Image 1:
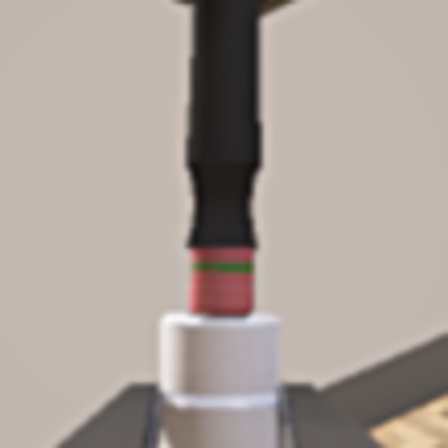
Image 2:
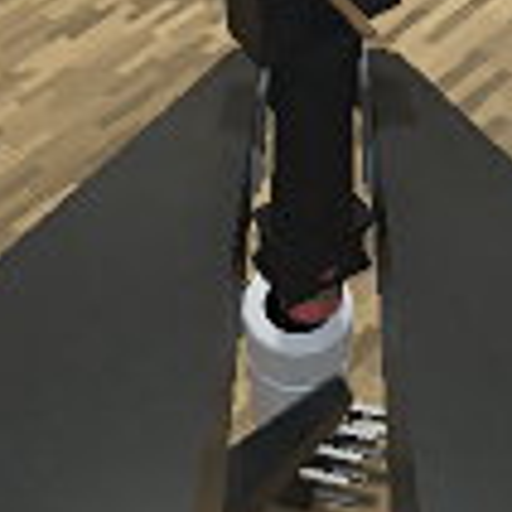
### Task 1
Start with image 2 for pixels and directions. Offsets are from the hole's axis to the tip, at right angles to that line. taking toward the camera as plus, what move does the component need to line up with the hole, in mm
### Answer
+1 mm

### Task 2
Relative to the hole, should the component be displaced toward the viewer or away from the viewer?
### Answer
Toward the viewer

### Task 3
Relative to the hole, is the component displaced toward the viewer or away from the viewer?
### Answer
Away from the viewer

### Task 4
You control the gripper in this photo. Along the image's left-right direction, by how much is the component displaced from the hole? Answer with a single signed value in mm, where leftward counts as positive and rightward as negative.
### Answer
-2 mm

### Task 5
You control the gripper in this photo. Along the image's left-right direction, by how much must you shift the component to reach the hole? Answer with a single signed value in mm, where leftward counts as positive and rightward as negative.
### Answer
+2 mm

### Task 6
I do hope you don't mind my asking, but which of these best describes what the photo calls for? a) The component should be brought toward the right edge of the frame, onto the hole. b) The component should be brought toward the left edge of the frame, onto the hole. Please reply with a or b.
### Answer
b
